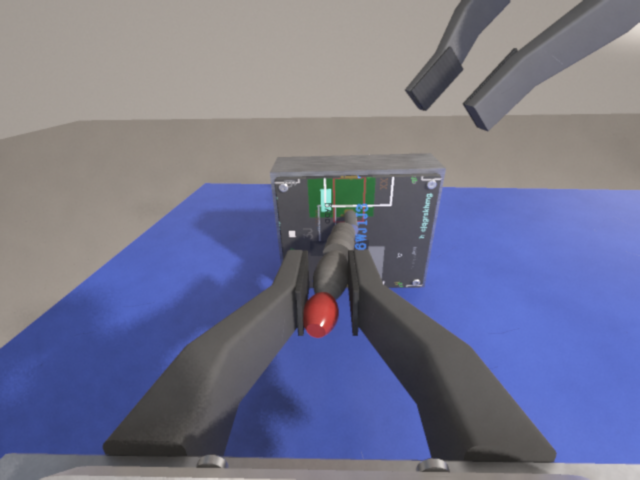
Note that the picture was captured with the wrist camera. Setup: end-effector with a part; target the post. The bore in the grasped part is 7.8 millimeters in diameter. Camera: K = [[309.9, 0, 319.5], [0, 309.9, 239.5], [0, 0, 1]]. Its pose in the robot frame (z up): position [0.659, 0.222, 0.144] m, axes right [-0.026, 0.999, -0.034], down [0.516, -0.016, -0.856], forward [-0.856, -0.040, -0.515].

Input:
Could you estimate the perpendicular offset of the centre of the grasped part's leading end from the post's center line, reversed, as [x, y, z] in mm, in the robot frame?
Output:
[0.0, 4.7, -0.9]

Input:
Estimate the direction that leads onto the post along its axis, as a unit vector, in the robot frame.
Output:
[-1.00, 0.00, 0.00]

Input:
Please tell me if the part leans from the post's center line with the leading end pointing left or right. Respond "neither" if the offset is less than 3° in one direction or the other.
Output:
Right

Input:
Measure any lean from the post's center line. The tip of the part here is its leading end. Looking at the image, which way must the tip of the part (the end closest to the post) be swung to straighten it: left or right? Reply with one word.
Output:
left

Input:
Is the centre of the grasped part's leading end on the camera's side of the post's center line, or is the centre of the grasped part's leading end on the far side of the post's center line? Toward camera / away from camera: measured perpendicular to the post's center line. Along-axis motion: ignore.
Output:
Camera's side

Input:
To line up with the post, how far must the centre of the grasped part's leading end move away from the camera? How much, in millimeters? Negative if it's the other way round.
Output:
1

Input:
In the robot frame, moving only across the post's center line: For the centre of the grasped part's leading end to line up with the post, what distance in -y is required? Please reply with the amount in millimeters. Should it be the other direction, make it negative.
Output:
-5

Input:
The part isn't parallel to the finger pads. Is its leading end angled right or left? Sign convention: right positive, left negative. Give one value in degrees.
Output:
10

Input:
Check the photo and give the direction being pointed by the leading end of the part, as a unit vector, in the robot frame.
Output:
[-0.98, 0.17, -0.01]

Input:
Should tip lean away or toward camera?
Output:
toward

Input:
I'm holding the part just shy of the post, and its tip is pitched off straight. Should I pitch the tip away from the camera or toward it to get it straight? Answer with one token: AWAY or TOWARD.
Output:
TOWARD
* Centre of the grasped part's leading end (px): x=343, y=232
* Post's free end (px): x=351, y=230
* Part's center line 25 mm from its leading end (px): x=336, y=257
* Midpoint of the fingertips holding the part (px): x=328, y=269
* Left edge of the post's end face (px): x=345, y=230
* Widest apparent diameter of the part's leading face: 23 px
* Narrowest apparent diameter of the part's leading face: 20 px
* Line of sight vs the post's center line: 30°
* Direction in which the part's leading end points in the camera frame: [0.20, -0.50, 0.84]
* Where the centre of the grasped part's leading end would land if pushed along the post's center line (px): x=343, y=229
